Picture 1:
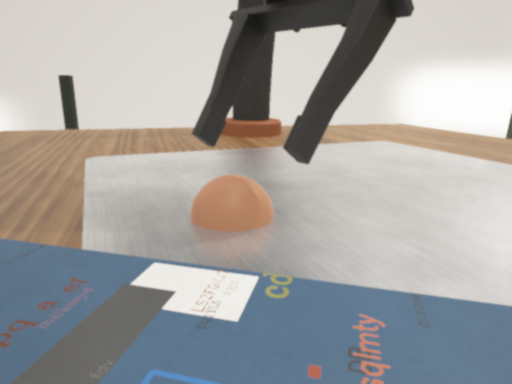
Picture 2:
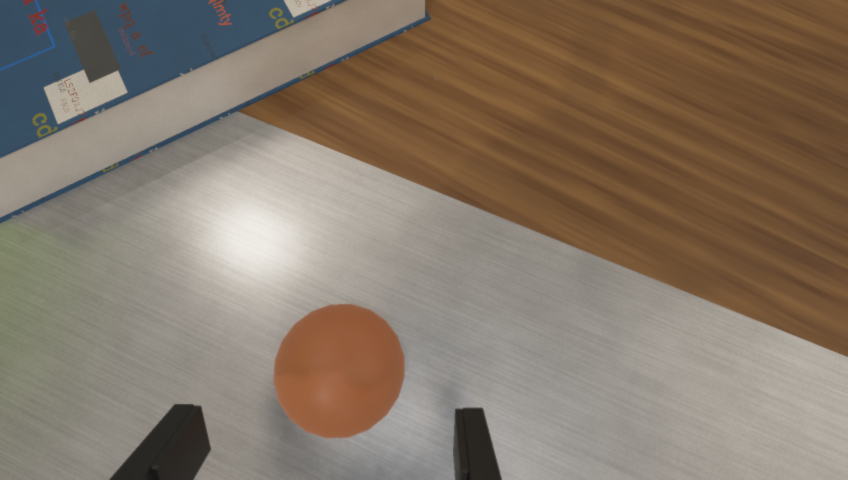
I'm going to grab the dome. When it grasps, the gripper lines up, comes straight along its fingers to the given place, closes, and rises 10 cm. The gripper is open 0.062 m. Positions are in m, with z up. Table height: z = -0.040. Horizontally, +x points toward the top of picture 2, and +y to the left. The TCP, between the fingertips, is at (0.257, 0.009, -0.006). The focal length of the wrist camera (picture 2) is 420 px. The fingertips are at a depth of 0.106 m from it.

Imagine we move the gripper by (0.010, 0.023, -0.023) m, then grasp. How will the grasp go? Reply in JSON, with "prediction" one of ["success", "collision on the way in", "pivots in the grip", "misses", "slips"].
{"prediction": "collision on the way in"}

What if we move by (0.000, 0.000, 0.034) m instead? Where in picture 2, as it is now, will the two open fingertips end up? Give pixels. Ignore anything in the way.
(107, 465) and (467, 469)

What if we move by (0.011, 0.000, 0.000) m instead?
(212, 382) and (453, 385)

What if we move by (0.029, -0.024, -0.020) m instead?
(328, 316) and (525, 319)
